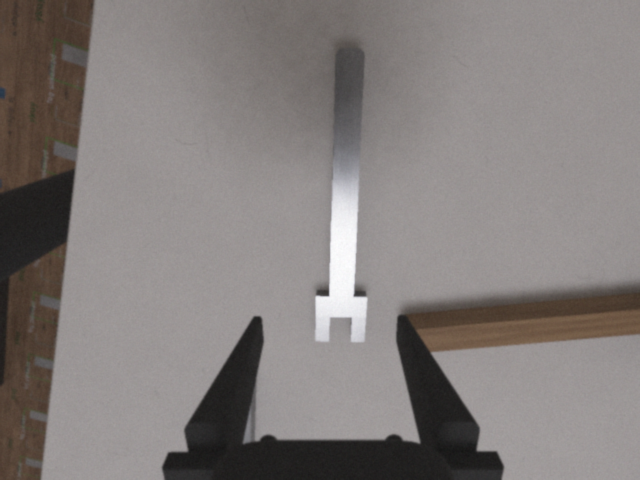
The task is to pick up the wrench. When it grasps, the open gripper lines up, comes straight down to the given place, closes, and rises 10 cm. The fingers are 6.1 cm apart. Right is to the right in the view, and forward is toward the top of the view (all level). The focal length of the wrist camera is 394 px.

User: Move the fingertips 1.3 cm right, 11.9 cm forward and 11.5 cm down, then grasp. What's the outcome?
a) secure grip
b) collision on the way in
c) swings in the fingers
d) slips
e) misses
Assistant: c

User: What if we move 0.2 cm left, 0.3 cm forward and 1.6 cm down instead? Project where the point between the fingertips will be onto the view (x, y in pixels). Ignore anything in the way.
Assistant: (325, 303)

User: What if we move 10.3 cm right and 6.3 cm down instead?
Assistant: (500, 270)

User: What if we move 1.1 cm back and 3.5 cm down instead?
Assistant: (328, 308)

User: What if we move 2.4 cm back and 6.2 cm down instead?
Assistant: (328, 303)

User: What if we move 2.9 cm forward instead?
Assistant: (330, 270)

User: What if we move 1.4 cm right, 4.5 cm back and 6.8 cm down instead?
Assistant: (348, 327)

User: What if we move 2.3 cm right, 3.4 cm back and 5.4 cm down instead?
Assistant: (365, 325)

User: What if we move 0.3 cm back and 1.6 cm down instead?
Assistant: (329, 315)
